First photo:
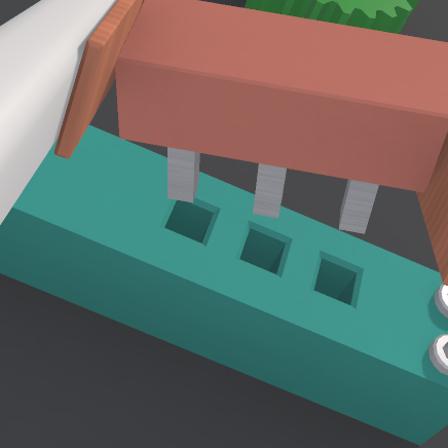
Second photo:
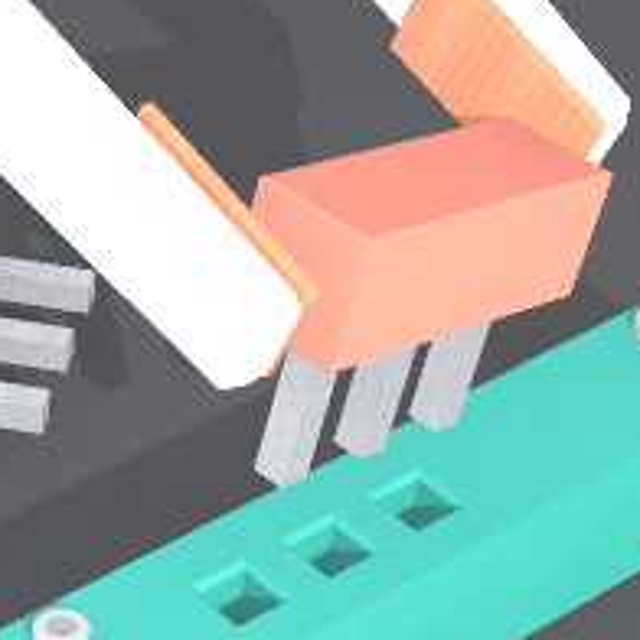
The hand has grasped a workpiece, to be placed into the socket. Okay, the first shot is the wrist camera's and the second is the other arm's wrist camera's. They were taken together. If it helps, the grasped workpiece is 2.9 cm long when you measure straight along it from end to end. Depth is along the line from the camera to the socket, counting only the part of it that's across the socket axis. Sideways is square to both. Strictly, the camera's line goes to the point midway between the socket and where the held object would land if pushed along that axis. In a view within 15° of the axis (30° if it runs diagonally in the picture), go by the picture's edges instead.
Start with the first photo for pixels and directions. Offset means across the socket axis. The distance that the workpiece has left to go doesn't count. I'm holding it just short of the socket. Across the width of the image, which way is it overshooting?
To the left.
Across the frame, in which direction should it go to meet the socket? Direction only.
right
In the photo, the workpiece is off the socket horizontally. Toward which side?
The left side
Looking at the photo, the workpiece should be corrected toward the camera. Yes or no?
No
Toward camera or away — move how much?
1.4 mm away from the camera.
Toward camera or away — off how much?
1.4 mm toward the camera.
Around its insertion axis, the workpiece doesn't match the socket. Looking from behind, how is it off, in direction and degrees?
Counter-clockwise by 5°
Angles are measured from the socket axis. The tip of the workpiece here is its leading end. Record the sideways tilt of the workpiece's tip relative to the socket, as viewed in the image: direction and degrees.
Right, 13°
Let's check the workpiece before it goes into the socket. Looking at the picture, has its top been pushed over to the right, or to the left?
Left
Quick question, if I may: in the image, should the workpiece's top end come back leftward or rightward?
It should come back 13° rightward.
